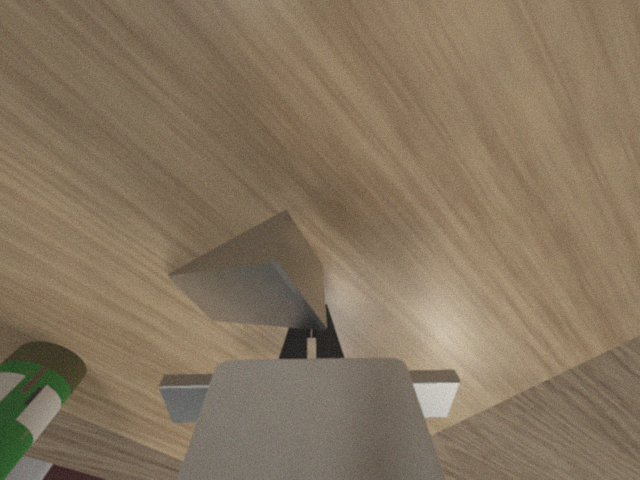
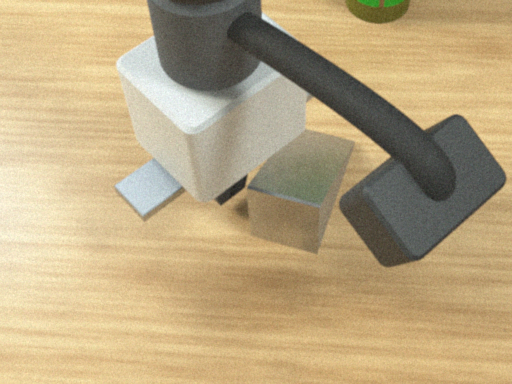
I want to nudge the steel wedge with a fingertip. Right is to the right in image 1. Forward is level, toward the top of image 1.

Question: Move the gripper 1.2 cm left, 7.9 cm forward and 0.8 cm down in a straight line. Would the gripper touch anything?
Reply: Yes
